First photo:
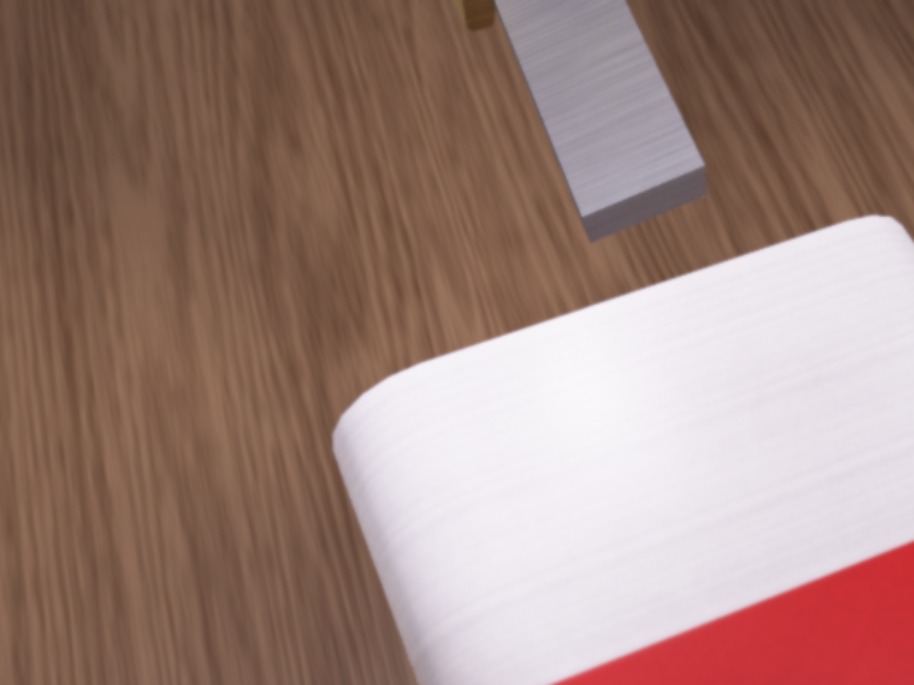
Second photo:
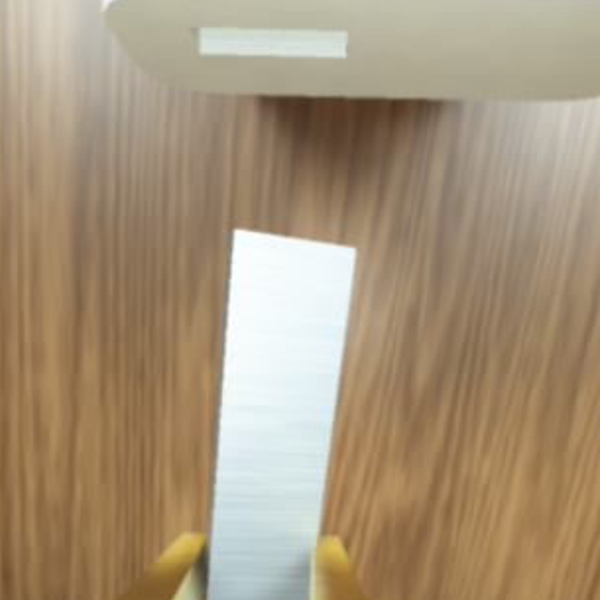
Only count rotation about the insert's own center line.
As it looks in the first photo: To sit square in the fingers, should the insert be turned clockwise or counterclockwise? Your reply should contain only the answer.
clockwise
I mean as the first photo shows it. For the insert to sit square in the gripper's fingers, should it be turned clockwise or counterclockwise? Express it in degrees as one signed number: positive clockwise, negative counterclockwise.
15.7
